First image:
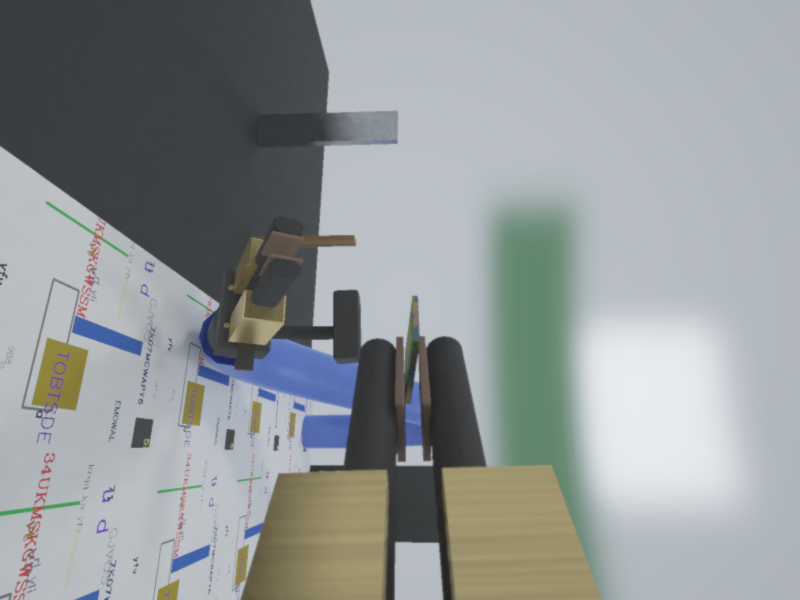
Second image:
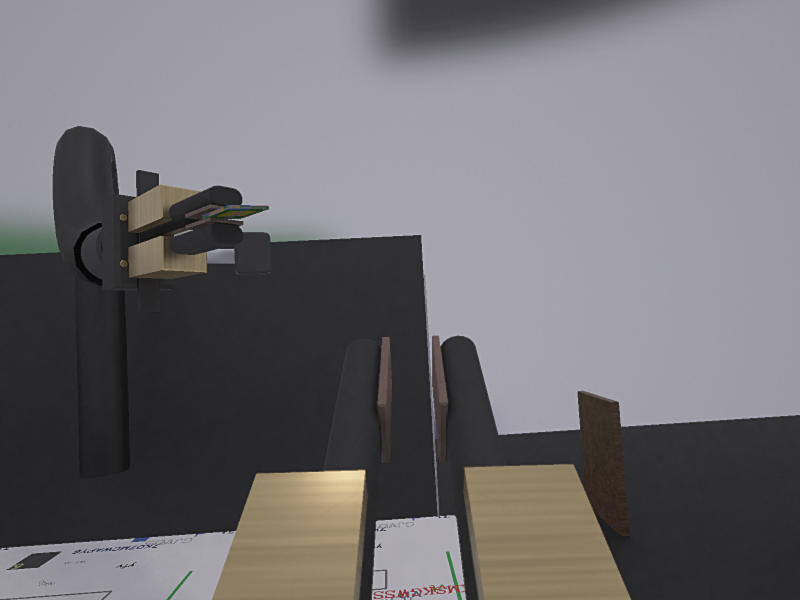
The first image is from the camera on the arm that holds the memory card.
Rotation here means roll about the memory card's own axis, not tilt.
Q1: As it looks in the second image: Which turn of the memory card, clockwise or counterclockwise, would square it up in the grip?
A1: clockwise

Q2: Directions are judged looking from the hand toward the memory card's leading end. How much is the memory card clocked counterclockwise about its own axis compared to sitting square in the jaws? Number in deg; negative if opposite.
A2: -8.1

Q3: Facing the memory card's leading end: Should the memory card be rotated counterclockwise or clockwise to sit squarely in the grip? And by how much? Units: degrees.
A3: clockwise, 8.1°
